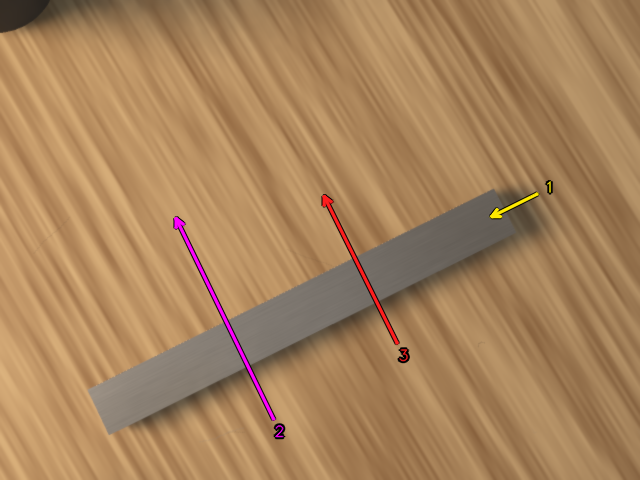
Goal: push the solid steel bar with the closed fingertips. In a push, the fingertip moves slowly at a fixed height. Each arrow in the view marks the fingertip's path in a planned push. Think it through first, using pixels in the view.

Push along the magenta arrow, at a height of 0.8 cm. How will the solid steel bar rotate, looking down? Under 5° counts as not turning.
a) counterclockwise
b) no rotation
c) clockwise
Center of mass: (303, 309)
Path: (273, 419) to (176, 218)
Looking along the push, its line passes 3.0 cm left of the center of mass.
Pushing on the left turns it clockwise.
Answer: c
